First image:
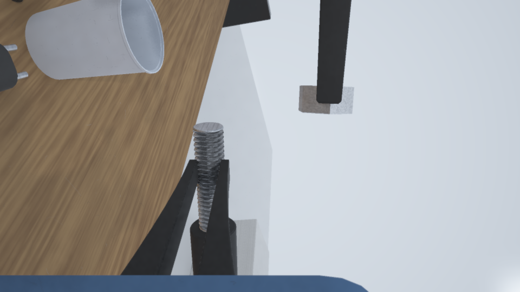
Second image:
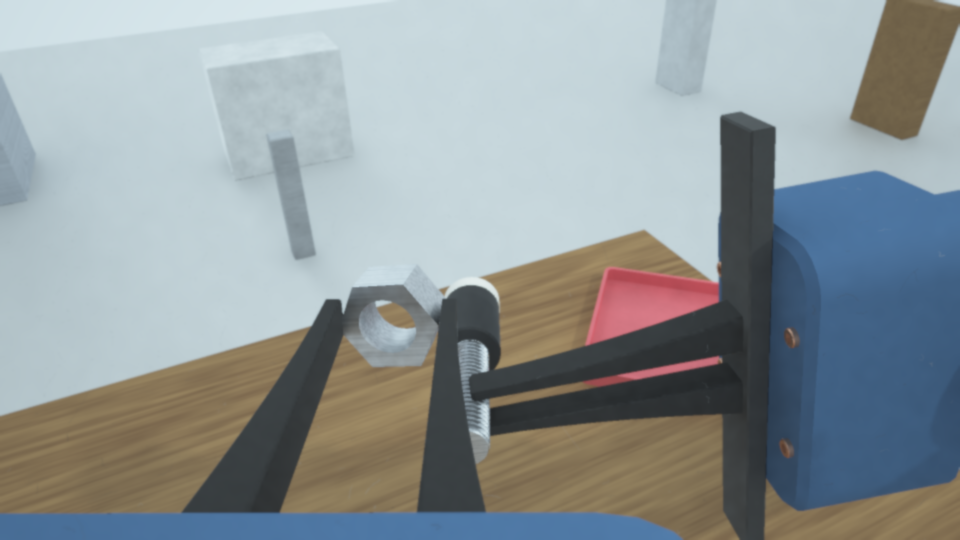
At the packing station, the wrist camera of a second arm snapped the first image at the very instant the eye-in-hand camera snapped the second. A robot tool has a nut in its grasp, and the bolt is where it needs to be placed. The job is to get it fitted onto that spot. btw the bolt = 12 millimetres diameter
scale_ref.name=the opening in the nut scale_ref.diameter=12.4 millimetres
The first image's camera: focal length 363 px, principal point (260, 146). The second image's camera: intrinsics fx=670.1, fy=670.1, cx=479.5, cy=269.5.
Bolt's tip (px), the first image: (208, 126)
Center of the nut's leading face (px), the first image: (324, 112)
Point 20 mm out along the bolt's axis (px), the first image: (205, 73)
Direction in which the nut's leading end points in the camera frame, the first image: [-0.03, 0.99, 0.15]
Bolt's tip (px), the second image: (466, 448)
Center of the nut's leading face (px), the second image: (402, 304)
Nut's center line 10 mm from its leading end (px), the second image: (387, 326)
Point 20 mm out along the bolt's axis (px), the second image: (464, 507)
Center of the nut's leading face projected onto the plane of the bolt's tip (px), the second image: (403, 296)
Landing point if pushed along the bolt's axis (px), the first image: (323, 121)
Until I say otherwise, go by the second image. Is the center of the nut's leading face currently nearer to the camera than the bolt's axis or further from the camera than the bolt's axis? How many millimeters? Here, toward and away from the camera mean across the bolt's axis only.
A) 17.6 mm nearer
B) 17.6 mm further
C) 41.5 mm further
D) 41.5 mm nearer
D
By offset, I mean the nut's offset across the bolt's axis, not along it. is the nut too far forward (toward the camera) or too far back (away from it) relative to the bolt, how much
too far forward, 41.5 mm
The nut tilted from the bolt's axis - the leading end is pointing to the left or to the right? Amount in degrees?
Right, 11 deg
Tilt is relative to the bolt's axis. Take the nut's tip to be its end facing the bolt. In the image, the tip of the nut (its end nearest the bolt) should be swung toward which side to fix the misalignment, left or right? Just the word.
left
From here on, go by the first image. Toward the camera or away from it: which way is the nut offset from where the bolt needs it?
Away
